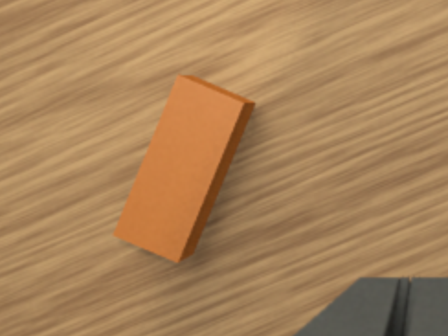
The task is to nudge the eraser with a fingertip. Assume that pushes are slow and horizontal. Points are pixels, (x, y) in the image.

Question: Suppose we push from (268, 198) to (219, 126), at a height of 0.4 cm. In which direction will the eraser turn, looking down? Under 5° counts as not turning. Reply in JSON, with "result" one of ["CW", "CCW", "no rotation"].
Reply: {"result": "CCW"}
